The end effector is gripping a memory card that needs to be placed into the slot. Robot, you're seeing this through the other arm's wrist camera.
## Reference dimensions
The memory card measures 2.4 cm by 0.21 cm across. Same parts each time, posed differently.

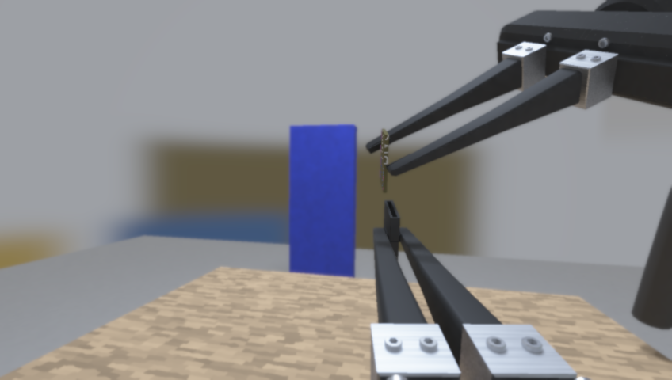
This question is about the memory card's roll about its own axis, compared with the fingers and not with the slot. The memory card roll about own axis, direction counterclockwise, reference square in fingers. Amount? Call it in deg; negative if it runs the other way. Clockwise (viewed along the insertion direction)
-21
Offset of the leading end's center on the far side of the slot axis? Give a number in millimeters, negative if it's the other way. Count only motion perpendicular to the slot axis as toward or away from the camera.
7.5
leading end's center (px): (383, 186)
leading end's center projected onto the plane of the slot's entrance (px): (382, 203)

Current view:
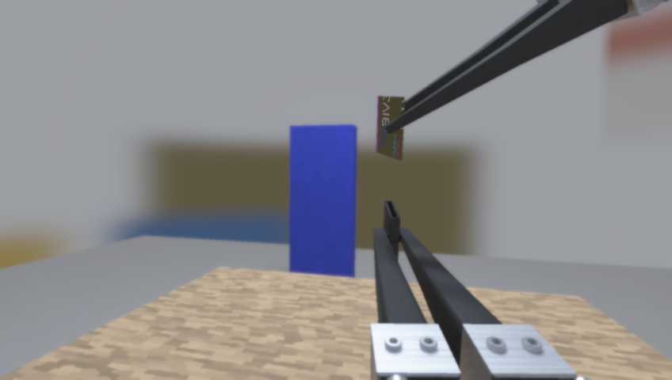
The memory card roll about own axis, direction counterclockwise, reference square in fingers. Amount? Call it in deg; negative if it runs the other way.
24
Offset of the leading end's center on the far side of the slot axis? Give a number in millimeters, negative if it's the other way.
5.1
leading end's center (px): (388, 156)
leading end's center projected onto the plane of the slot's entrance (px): (386, 205)

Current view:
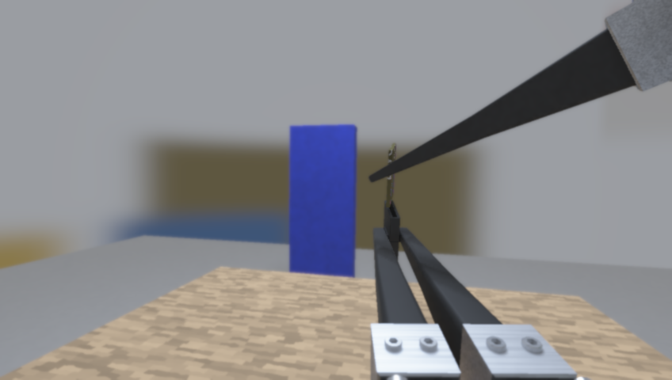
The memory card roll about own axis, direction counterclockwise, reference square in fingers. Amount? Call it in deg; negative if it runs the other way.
25
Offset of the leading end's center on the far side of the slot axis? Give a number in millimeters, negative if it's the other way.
6.3
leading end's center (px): (389, 200)
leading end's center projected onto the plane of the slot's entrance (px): (389, 204)
